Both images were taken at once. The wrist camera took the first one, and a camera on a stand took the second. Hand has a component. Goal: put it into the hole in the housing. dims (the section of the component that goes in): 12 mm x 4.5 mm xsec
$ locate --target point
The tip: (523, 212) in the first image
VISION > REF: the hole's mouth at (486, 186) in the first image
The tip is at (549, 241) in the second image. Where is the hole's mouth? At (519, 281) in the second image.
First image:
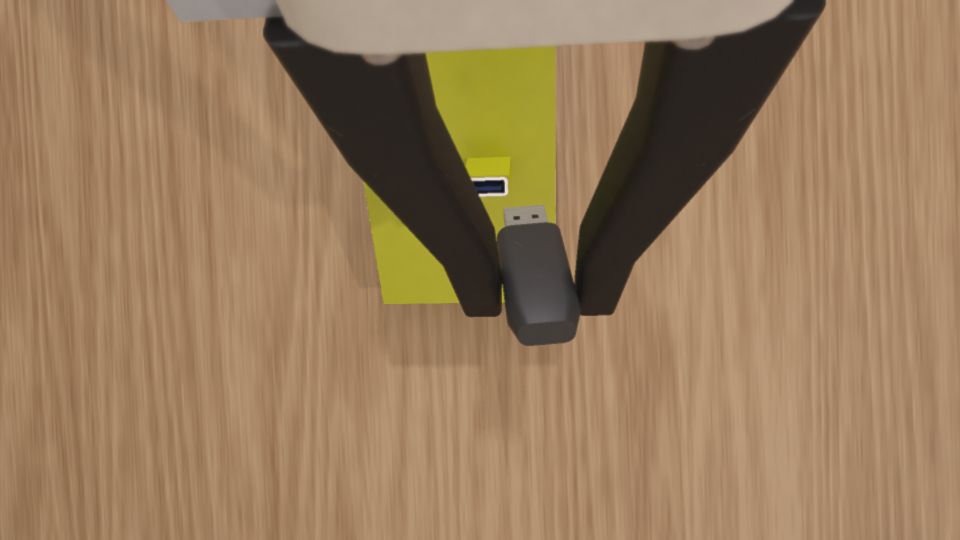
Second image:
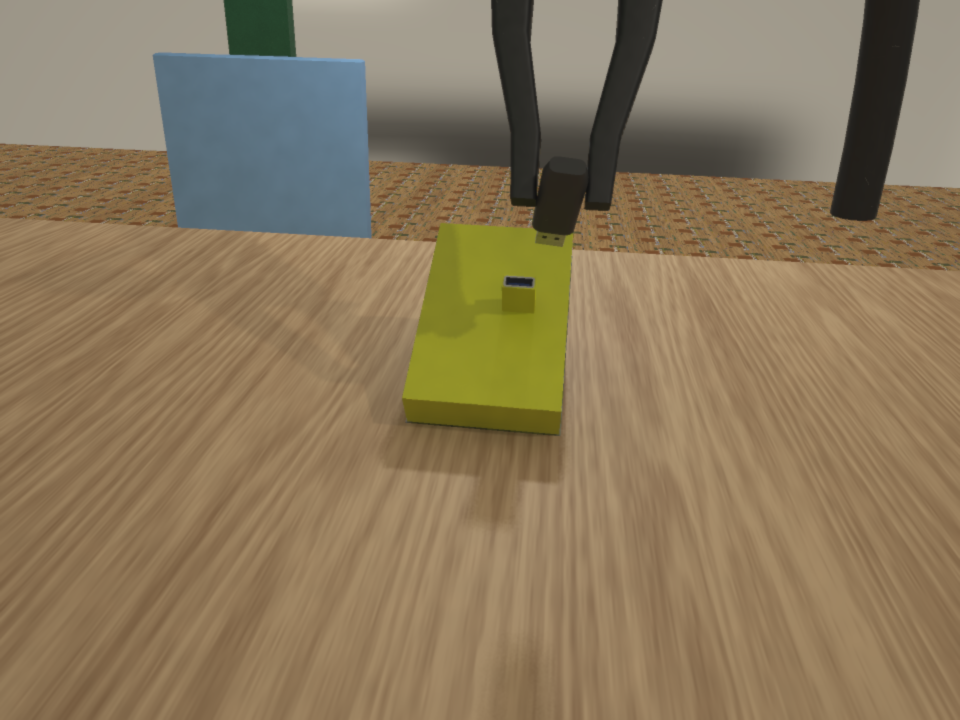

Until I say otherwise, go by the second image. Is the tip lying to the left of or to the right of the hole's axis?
right
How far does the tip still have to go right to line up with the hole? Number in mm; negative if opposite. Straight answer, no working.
-13
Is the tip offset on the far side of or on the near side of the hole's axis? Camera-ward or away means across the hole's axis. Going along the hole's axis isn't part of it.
far side
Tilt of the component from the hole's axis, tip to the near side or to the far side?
far side
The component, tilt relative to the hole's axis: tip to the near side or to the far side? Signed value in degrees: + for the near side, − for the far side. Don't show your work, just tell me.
-11
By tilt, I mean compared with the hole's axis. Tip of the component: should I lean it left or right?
Right.
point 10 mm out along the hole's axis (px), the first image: (484, 199)
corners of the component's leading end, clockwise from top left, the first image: (503, 207), (544, 204), (544, 216), (503, 220)
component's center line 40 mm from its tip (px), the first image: (541, 305)
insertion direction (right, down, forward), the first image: [0.07, -0.50, 0.86]
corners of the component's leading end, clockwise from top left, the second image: (535, 234), (563, 238), (562, 247), (534, 243)
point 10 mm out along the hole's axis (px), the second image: (519, 266)
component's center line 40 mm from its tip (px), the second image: (563, 181)
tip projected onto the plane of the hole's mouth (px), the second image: (547, 280)
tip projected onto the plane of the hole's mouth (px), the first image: (524, 179)
